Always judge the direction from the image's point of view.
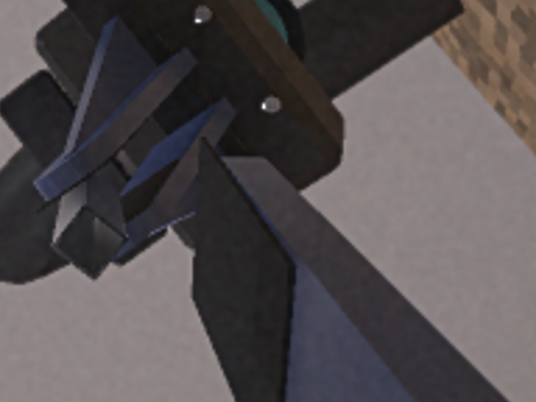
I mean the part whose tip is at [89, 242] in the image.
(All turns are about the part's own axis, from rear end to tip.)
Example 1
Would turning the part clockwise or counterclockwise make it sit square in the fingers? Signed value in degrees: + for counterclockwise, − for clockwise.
-15

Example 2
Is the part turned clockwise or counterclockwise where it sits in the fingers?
Counterclockwise
